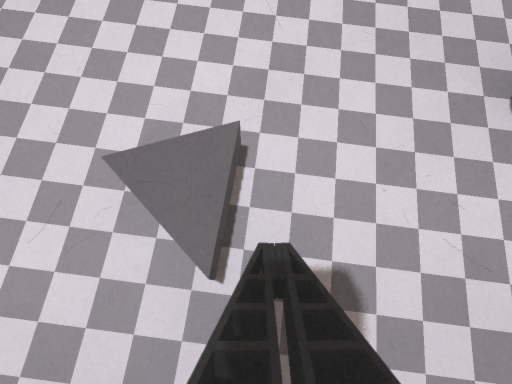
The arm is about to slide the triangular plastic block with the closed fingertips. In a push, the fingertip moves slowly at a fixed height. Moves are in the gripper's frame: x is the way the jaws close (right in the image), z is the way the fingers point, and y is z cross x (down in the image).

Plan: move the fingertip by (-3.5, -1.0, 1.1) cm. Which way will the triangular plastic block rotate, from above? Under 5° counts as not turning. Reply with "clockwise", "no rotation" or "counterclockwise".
clockwise

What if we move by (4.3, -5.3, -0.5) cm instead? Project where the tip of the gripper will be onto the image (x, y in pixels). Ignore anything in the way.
(436, 123)

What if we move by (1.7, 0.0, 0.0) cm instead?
(317, 252)
